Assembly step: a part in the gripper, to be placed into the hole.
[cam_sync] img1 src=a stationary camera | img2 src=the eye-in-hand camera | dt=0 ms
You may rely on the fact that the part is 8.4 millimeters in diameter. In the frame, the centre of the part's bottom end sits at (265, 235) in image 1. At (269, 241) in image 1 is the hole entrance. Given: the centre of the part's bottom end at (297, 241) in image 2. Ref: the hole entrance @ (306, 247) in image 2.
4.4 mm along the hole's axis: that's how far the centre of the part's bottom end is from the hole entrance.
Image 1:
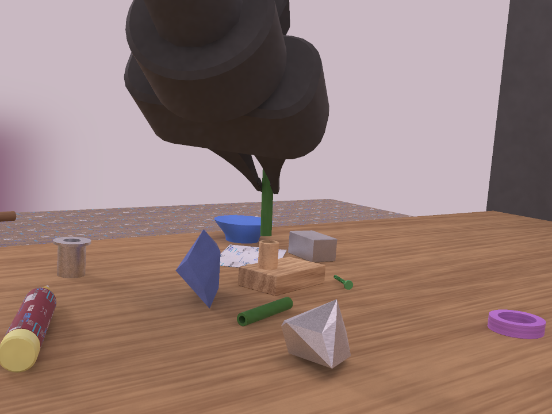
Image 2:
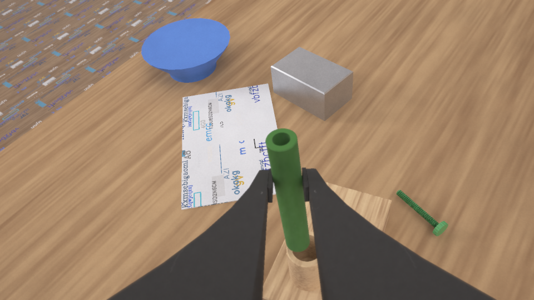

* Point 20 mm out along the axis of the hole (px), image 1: (271, 215)
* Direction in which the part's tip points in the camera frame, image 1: [-0.04, 0.99, 0.14]
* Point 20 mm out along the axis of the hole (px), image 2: (304, 216)
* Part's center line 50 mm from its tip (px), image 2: (281, 143)
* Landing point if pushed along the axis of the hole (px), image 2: (298, 247)
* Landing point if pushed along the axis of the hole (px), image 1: (265, 241)
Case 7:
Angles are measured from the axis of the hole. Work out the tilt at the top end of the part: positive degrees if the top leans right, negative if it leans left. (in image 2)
-1.8°
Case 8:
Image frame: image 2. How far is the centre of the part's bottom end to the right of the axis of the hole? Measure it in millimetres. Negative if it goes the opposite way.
-2.9
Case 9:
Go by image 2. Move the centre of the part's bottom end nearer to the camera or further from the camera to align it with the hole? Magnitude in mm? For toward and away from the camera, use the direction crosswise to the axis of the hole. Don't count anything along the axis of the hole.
Nearer, 0.3 mm
